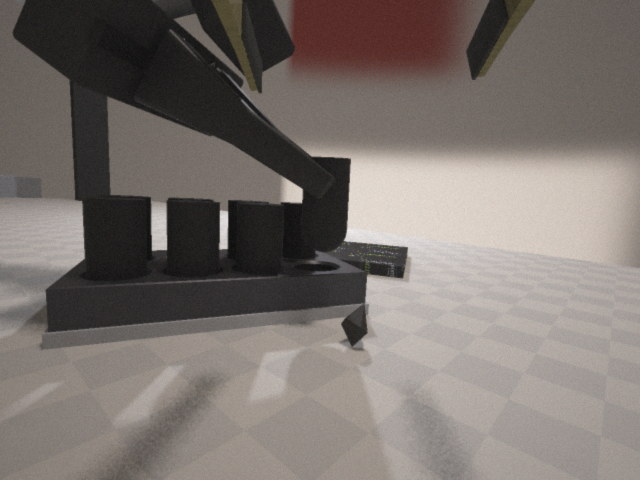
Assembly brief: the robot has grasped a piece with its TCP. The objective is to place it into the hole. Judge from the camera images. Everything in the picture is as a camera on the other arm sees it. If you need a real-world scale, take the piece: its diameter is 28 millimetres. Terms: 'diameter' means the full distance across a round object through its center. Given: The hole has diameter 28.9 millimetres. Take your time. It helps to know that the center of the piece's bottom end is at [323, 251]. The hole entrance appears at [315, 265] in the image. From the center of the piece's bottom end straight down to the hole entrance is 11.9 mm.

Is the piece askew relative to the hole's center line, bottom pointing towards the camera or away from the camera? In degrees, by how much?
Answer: 3° away
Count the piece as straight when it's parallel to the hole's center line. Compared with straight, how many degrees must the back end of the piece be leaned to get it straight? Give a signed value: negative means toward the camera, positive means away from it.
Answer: +3°
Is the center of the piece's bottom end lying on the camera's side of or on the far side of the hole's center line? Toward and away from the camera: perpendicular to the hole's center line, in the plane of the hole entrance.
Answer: camera's side
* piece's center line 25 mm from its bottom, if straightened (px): [325, 211]
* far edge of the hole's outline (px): [316, 261]
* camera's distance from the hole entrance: 22.2 cm
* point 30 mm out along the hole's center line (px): [318, 220]
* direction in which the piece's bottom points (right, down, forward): [-0.04, 0.98, 0.20]
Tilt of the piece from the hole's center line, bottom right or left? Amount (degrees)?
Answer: 1° right
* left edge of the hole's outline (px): [293, 264]
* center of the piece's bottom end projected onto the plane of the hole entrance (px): [322, 269]
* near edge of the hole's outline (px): [315, 270]
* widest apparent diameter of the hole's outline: 44 px
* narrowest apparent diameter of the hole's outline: 9 px
